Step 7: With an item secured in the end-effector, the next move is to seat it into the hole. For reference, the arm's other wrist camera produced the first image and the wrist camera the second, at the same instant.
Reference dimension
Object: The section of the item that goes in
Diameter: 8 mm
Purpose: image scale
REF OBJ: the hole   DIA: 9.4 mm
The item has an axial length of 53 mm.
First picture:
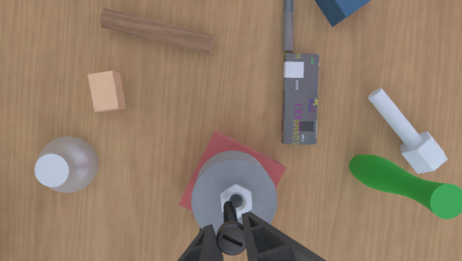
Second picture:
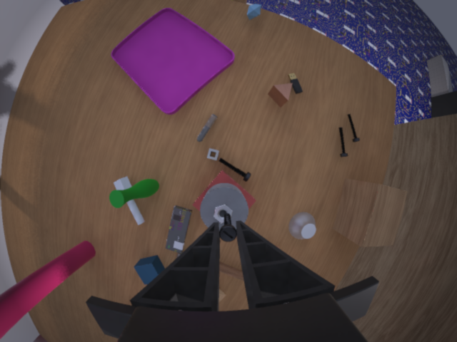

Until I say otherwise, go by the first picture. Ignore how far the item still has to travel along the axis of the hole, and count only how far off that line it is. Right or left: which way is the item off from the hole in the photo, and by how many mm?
Left, 4.8 mm
